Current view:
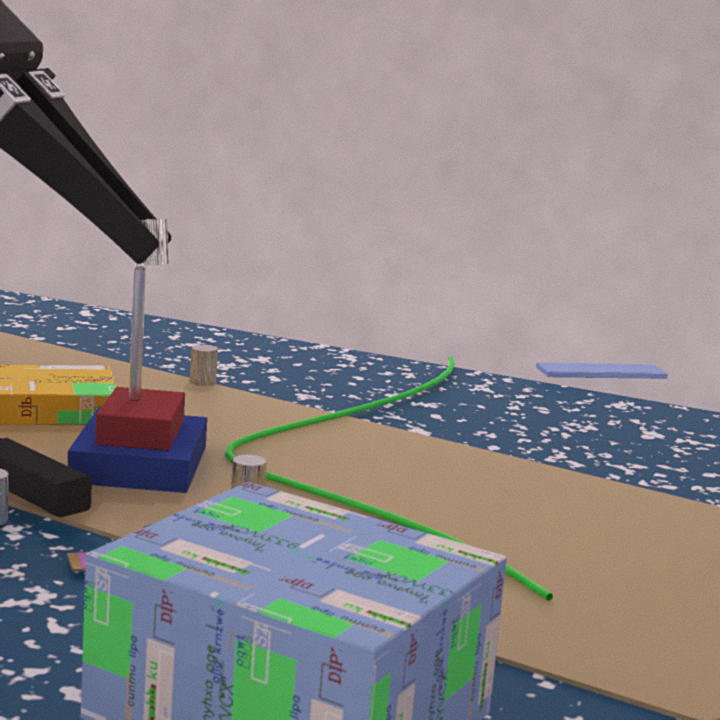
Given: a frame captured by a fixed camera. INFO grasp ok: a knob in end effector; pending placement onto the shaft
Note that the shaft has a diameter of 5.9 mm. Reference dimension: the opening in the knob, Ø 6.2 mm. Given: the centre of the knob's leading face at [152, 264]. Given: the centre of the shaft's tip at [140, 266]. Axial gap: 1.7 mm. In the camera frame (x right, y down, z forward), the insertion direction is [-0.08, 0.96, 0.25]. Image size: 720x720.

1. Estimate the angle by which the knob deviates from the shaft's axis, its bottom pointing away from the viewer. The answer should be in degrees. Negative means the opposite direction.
-10
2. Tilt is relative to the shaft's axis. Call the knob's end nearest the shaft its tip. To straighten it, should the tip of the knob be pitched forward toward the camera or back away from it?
The tip should be pitched back away from the camera.
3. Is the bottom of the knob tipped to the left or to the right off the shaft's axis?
right
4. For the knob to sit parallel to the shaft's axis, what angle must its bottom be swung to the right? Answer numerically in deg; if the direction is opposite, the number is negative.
-5
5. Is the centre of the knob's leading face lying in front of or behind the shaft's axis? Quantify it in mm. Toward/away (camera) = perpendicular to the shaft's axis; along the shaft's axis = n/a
Unclear from this view: probably between 3.0 mm in front and 7.0 mm behind. I'd look again from closer, or from another side.
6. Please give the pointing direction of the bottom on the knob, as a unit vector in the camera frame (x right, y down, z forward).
[0.03, 0.99, 0.10]
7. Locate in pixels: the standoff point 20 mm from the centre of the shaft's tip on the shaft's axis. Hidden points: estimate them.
[141, 225]
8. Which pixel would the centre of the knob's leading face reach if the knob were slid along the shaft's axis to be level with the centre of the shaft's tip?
[152, 268]
